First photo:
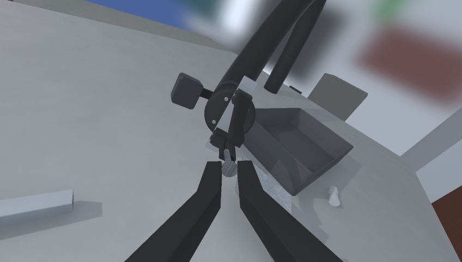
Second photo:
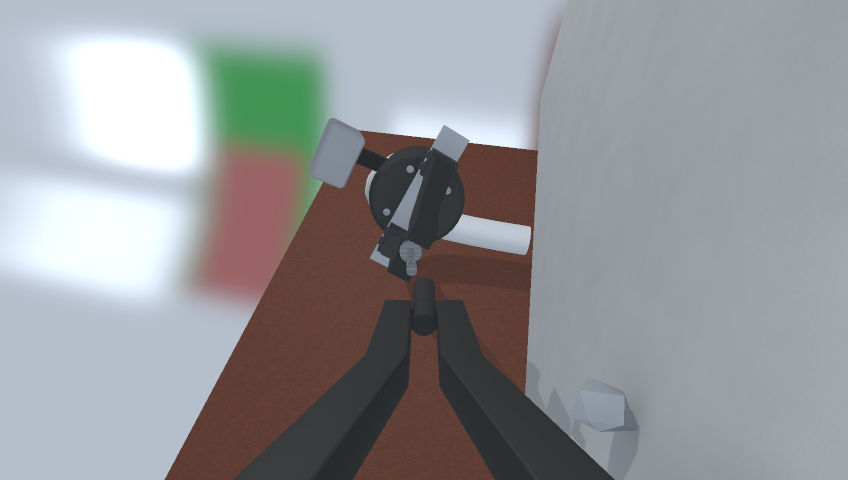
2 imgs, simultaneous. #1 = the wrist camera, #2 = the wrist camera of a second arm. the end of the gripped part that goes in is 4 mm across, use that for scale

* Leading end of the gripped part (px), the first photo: (226, 151)
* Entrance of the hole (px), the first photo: (230, 159)
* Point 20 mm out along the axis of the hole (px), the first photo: (231, 175)
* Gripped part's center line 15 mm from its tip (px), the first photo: (228, 162)
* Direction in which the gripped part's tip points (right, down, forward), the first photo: [-0.10, -0.34, 0.94]
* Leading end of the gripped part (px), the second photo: (411, 271)
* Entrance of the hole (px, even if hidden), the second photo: (424, 286)
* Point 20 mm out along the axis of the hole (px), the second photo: (424, 263)
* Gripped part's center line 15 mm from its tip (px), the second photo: (411, 257)
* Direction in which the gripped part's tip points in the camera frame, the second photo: [0.06, 0.29, -0.96]
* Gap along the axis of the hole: 0.8 mm
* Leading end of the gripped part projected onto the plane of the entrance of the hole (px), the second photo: (411, 272)
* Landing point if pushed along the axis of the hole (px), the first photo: (226, 150)
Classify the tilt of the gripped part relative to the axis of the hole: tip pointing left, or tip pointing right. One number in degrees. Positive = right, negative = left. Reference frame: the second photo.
3
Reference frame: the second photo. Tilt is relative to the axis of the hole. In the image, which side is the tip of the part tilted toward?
Right
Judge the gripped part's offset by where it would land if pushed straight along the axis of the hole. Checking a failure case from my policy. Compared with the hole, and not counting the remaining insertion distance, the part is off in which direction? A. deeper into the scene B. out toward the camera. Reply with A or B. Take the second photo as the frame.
B
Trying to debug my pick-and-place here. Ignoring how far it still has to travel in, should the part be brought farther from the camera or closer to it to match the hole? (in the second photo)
Farther
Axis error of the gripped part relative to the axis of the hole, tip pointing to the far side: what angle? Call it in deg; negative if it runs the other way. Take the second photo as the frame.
-4
